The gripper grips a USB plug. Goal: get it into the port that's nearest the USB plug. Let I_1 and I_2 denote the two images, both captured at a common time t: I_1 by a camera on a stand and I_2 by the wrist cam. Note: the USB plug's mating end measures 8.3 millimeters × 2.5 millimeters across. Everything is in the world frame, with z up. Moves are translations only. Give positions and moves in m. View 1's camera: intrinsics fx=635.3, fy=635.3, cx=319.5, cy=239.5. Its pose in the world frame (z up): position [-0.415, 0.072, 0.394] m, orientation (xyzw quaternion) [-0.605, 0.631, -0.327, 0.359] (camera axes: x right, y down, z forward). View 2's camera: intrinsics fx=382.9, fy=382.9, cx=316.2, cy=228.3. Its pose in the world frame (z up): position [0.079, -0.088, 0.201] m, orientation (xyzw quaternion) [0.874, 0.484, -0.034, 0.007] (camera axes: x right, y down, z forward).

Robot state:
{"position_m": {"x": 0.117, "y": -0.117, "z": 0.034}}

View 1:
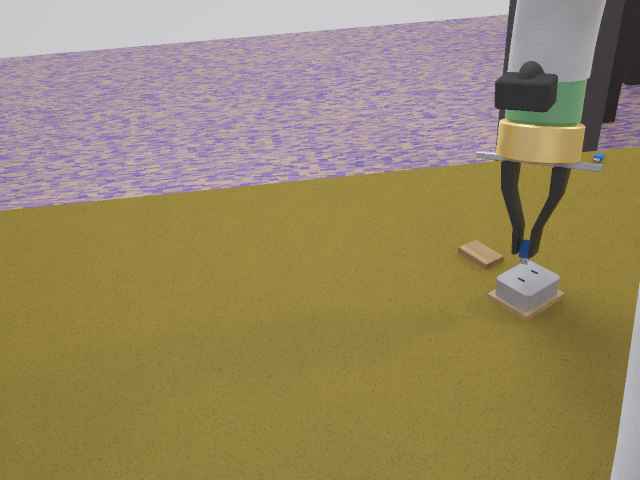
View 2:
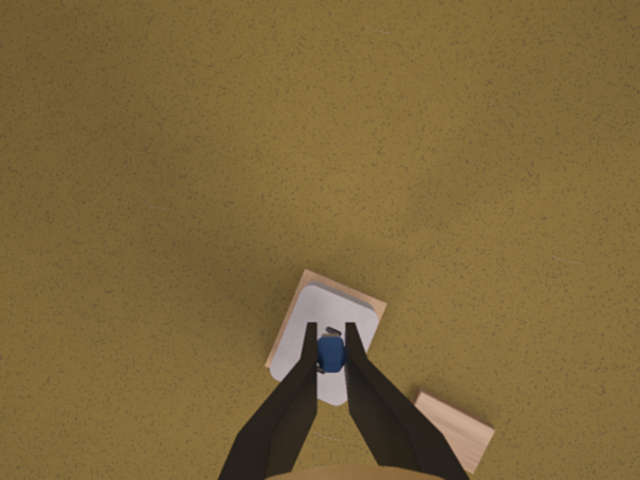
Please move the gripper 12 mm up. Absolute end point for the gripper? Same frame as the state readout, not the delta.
{"x": 0.117, "y": -0.117, "z": 0.046}
